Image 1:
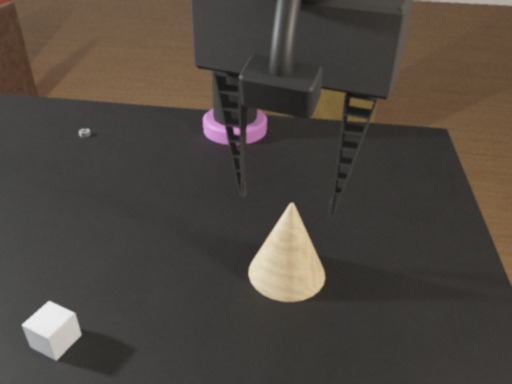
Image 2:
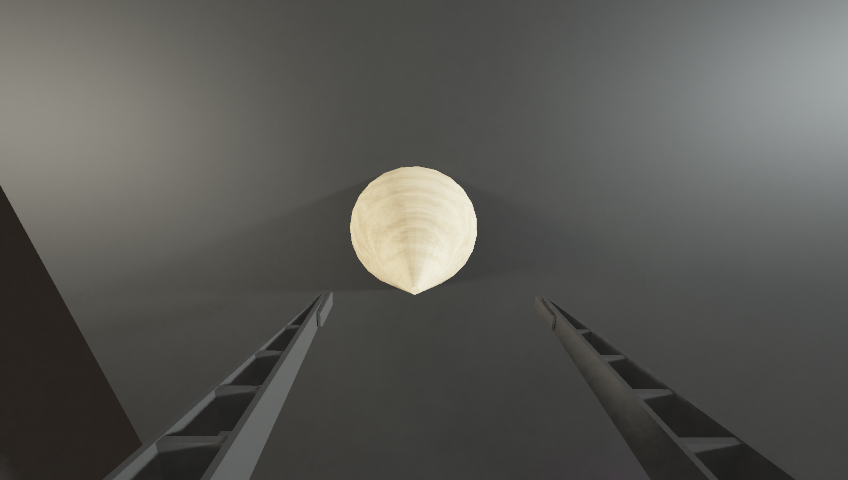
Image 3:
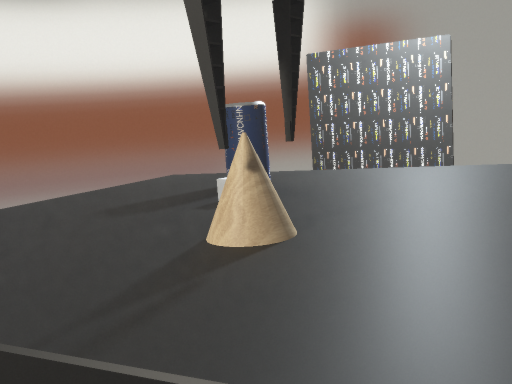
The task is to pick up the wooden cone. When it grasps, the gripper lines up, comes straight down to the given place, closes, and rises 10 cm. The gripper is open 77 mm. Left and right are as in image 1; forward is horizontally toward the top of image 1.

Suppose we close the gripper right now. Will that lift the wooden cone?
No
